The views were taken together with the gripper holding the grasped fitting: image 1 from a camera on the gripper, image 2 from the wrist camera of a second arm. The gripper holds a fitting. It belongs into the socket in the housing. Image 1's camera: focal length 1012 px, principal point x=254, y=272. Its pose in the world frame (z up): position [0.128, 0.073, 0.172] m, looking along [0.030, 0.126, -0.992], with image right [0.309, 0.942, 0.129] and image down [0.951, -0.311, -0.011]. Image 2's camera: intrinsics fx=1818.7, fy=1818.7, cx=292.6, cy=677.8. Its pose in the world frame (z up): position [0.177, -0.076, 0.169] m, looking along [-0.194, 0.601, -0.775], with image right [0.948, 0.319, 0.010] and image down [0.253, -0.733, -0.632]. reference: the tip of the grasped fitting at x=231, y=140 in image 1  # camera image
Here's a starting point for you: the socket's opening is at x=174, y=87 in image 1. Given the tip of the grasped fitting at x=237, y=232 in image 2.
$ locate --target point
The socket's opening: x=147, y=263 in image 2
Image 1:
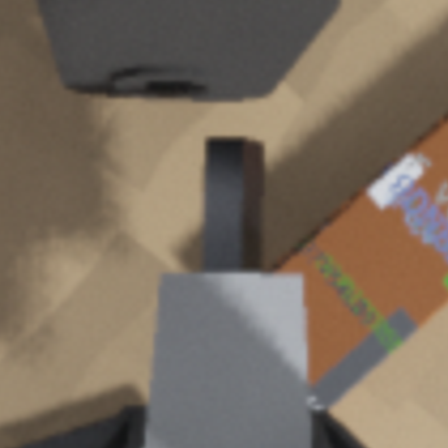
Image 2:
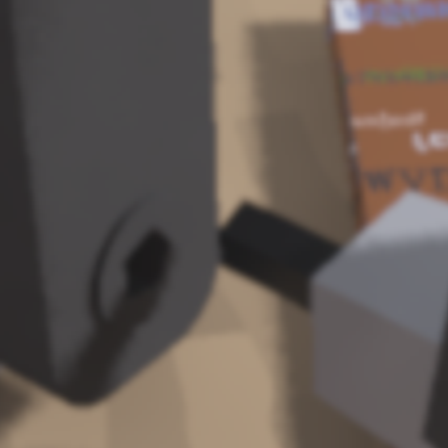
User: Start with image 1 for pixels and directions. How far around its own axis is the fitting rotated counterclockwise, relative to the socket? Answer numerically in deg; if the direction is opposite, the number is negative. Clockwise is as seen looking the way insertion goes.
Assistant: 4
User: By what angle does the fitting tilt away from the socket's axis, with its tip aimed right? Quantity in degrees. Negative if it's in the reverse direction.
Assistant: 0
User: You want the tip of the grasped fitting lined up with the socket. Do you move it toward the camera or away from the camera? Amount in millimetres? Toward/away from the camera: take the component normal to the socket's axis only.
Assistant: 3.2 mm away
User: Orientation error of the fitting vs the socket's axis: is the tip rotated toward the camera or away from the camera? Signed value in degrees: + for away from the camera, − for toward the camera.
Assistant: 0
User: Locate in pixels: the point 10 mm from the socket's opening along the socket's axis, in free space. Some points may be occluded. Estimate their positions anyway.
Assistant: x=173, y=157
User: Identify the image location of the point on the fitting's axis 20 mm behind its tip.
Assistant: x=228, y=283
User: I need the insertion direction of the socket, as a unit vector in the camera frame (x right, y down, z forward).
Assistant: [0.02, -1.00, 0.01]
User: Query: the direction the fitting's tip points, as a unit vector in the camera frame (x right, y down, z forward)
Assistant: [0.02, -1.00, 0.01]
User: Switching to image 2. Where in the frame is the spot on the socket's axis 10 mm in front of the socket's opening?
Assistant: x=210, y=296
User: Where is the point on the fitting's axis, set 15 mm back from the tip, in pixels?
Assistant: x=336, y=281
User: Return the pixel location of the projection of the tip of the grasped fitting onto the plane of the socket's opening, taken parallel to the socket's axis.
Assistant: x=187, y=207
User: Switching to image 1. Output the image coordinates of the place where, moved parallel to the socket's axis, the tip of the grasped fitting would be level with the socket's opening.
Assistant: x=232, y=84
